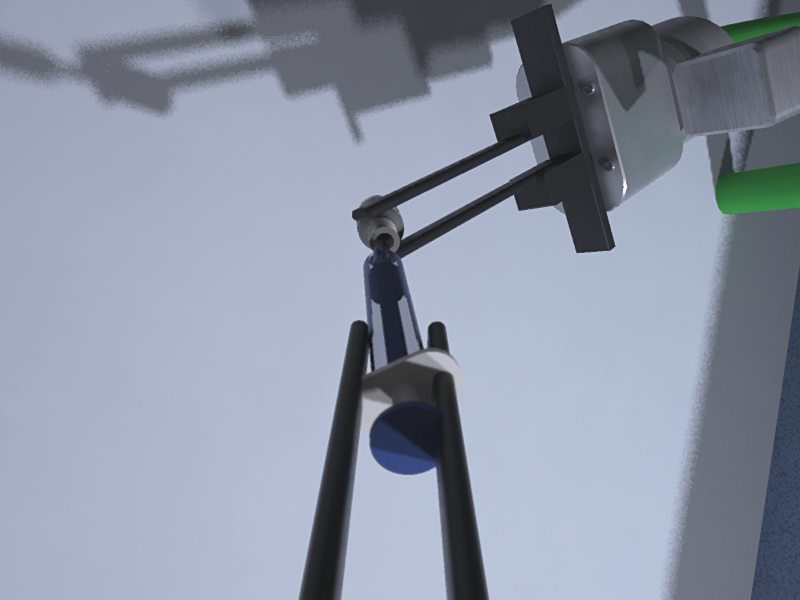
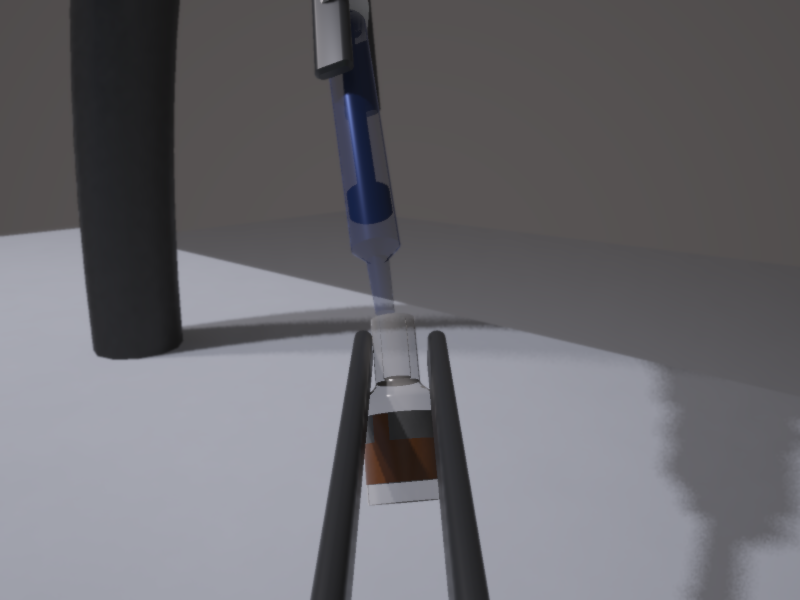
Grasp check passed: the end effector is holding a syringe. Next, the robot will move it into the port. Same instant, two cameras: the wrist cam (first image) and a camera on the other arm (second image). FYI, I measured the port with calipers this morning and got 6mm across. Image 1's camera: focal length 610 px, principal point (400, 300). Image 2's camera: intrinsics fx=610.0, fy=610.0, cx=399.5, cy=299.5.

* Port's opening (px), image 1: (384, 241)
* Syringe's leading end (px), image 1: (380, 250)
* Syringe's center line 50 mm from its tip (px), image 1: (391, 316)
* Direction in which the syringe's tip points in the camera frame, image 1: [-0.08, -0.40, 0.91]
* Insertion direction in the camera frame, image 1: [-0.09, -0.34, 0.94]
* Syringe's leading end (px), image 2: (385, 312)
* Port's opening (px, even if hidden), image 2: (392, 319)
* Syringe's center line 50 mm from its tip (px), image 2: (359, 129)
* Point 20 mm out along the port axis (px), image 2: (385, 237)
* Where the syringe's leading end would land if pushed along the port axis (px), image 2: (385, 322)
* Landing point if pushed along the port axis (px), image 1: (379, 248)

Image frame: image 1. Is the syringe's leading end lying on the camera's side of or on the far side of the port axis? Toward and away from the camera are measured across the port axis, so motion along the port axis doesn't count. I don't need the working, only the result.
Far side

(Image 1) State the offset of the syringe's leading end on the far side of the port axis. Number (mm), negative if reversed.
2

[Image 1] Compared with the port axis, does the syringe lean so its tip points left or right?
Right

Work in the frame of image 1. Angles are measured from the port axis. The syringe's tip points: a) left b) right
b

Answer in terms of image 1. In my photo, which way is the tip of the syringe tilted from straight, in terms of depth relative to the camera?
Toward the camera

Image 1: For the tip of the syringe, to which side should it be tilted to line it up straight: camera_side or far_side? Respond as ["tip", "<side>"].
["tip", "far_side"]

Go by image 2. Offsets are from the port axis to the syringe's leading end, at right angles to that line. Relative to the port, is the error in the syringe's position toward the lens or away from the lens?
Away from the lens

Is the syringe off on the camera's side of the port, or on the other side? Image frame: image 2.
the other side
